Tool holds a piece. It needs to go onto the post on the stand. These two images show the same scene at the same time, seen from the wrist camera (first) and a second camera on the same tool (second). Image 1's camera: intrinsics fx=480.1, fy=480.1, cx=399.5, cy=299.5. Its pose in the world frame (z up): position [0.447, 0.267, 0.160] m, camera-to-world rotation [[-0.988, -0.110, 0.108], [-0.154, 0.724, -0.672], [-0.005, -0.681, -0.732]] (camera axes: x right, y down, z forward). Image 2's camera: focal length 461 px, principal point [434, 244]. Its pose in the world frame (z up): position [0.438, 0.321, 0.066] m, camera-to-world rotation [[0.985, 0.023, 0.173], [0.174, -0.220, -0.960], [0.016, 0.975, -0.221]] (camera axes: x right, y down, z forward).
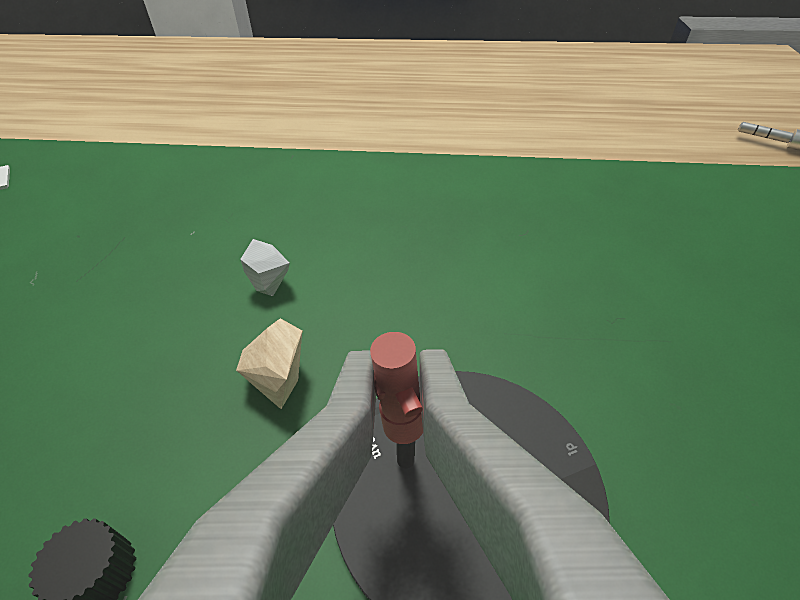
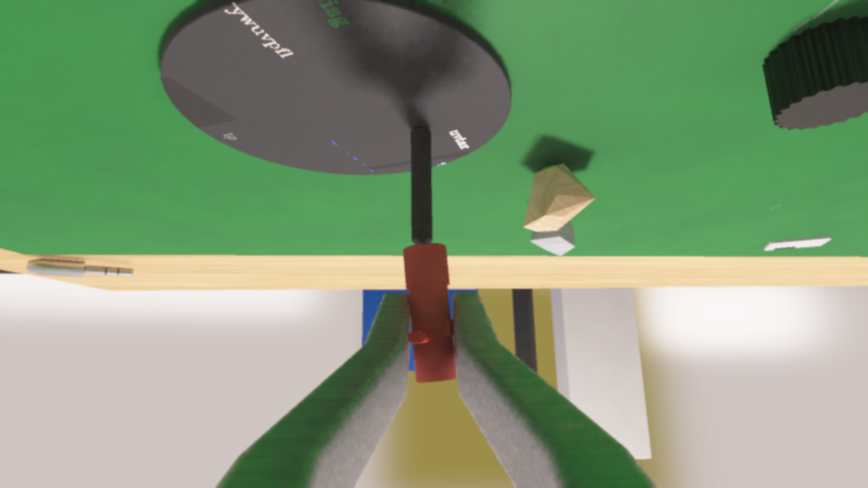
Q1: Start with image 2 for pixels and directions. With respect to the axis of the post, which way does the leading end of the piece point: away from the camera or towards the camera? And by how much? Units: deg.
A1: 1° towards

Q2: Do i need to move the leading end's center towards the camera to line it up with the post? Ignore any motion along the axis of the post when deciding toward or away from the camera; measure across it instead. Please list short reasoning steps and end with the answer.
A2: Image 2: leading end at [424, 247], post at [422, 244]
Image 1: leading end at [404, 425], post at [406, 408]
Let g be the gap along the axis, d the offset away from image 2's camera, and s the offset to the right in image 2
s ≈ 0.6 mm
In image 2 it looks 0.8 mm out along the axis: 0.98 g + 0.22 d = 0.8
In image 1 it looks -4.5 mm out along the axis: 0.5 g + 0.86 d - 0.01 s = -4.5
Solving: g = 2.3 mm, d = -6.6 mm
So: No

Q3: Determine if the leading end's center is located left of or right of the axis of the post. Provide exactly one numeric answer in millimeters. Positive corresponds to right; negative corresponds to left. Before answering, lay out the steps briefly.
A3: Leading end at [424, 247], post at [422, 244]
Gap along the axis ≈ 2.3 mm
Pushed straight on, it lands at [424, 239]
Its miss has a component of 2.4 px right
Scale that way ≈ 3.68 px/mm
Offset = 2.4 / 3.68 = 0.7 mm
So: 0.7

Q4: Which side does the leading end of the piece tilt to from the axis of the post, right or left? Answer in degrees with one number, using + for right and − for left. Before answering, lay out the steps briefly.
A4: Leading end at [424, 247]
30 mm back along its center line: [435, 364]
If it were straight, that would be at [425, 365]
The difference has a component of 9.2 px right
At about 4.0 px/mm, that's 9.2 / 4.0 = 2.3 mm
Its back end leans asin(2.3 / 30) = 4° that way, so its leading end points left
So: -4

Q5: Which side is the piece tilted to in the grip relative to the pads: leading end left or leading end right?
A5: Left
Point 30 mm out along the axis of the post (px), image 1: [406, 344]
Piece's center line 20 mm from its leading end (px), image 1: [397, 383]
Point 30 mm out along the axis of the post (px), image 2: [423, 355]
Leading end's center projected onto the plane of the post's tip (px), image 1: [404, 429]

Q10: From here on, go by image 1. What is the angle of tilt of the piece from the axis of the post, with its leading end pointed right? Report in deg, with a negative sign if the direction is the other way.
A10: 4

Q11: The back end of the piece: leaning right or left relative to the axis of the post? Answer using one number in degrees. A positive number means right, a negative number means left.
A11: -4

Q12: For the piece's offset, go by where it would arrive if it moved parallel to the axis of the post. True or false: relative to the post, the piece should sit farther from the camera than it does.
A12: True

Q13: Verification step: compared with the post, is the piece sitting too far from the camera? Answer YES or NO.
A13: NO

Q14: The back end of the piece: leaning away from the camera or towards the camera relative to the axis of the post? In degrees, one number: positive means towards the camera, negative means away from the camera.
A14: -1
